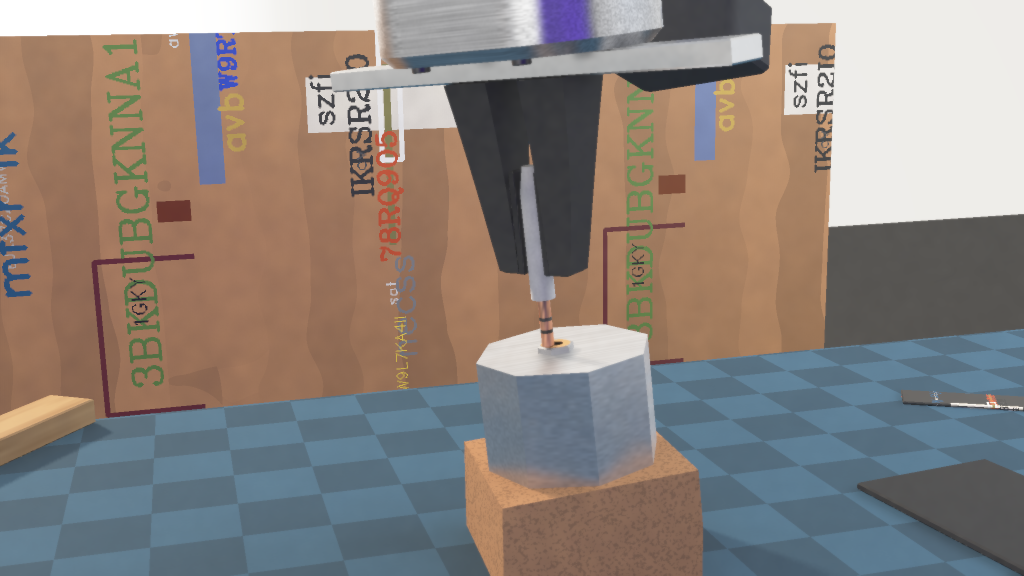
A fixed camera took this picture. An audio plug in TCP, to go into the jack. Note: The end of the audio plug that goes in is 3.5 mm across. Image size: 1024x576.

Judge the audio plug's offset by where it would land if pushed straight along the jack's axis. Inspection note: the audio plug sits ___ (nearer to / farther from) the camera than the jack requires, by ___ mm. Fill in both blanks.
Nearer to, 2.8 mm

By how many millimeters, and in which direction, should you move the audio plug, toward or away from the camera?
2.8 mm away from the camera

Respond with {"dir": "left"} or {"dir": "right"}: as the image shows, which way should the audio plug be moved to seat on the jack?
{"dir": "right"}
